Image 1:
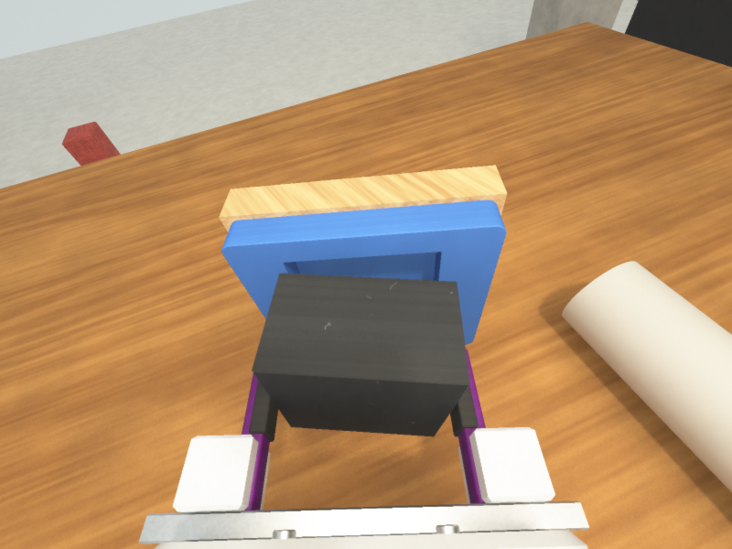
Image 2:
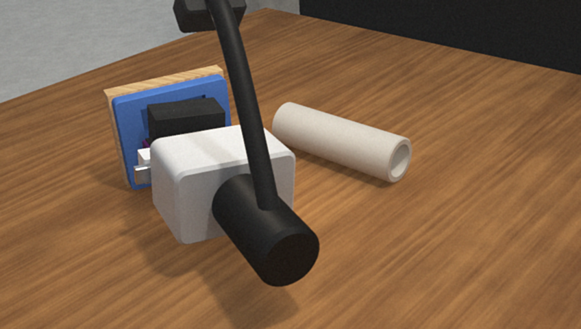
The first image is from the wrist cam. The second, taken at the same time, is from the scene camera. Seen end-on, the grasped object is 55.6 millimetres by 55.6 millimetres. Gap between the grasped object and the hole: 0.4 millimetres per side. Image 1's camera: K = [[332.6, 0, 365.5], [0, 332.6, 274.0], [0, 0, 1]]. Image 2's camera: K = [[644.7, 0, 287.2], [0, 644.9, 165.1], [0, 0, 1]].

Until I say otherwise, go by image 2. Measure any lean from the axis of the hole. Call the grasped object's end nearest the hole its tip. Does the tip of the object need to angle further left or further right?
Further left
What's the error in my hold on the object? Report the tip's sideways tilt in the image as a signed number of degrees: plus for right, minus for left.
3.3°
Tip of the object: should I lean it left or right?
Left.
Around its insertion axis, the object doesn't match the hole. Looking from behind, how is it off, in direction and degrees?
Clockwise by 6.2°
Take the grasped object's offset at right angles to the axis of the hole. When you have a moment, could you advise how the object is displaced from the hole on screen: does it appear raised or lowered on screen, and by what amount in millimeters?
Raised, 6.1 mm
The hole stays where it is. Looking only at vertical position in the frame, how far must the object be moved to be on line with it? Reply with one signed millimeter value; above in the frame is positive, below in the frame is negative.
-6.1 mm
